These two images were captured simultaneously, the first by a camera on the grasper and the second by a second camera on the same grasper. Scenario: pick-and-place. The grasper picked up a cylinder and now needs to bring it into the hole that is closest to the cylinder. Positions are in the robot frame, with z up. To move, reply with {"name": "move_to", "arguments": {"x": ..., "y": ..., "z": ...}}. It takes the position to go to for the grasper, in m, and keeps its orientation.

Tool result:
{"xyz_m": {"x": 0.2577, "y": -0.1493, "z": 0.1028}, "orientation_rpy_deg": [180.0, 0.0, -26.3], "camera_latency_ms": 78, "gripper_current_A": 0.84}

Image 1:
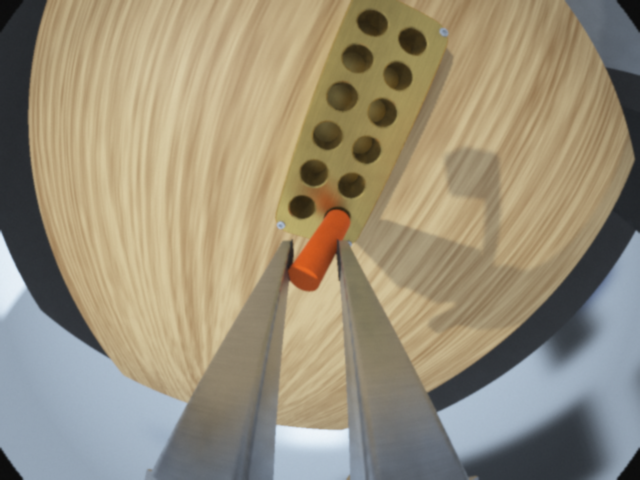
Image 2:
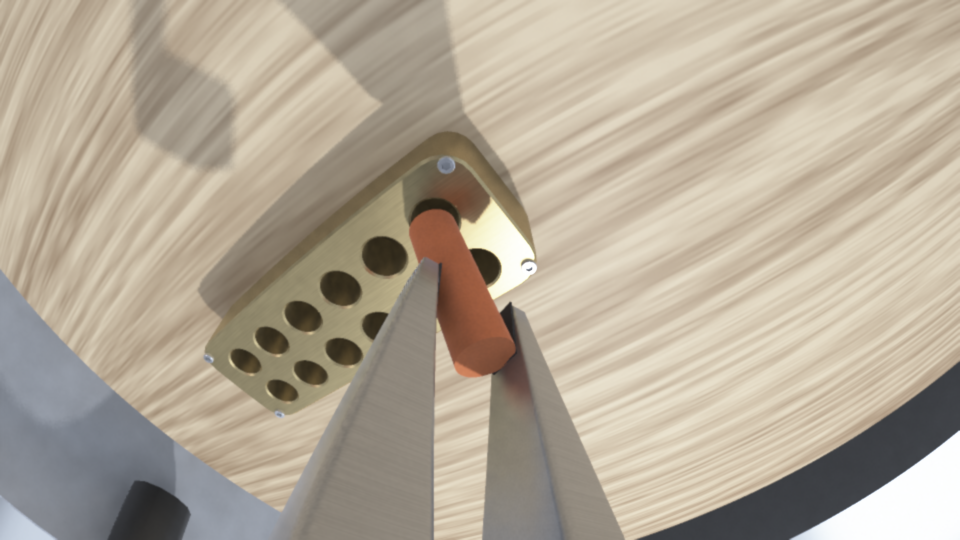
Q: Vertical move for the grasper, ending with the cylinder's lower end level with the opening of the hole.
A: {"name": "move_to", "arguments": {"x": 0.2577, "y": -0.1493, "z": 0.0986}}
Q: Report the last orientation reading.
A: [180.0, 0.0, -26.3]
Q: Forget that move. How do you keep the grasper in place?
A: {"name": "move_to", "arguments": {"x": 0.2577, "y": -0.1493, "z": 0.1028}}
